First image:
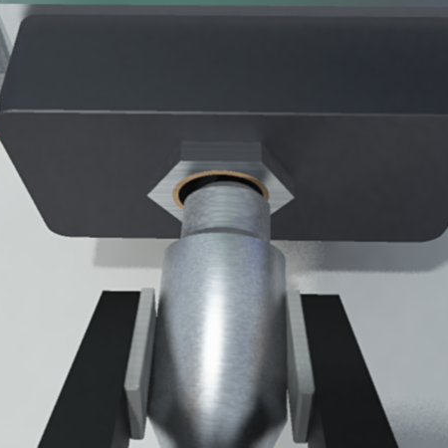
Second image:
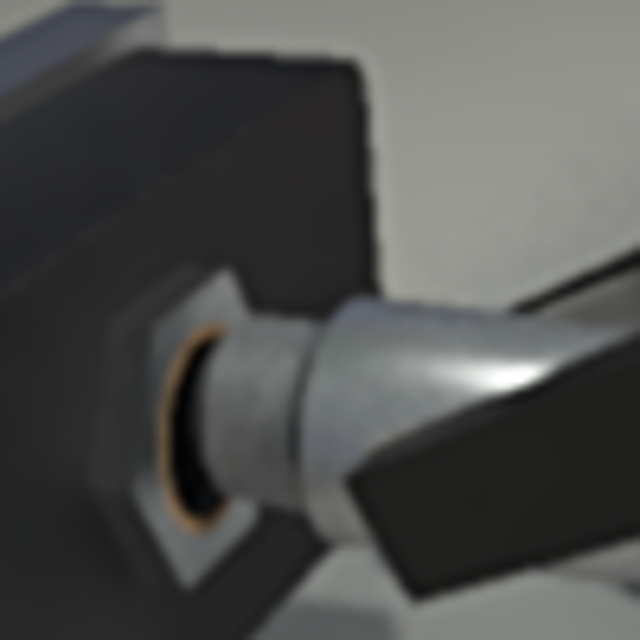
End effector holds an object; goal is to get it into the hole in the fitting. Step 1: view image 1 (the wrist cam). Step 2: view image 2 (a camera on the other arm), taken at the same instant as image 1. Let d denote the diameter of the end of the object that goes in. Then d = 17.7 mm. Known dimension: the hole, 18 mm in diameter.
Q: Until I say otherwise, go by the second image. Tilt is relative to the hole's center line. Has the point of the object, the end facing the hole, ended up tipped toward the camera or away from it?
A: Away from it
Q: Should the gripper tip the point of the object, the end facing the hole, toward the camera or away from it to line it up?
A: Toward the camera
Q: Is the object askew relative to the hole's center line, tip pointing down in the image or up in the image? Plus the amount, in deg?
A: 1° up
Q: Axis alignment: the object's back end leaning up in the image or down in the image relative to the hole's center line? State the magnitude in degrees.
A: 1° down
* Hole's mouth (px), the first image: (220, 196)
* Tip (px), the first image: (227, 197)
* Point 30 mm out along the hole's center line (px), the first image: (218, 339)
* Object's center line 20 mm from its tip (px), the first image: (222, 289)
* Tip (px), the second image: (223, 405)
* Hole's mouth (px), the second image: (207, 429)
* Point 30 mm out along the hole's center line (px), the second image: (500, 460)
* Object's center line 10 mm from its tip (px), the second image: (317, 417)
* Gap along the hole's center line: 1.3 mm
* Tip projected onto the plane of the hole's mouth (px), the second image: (211, 404)
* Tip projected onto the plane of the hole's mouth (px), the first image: (227, 191)
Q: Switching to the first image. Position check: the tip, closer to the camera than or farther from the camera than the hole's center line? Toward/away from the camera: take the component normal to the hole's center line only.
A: Closer
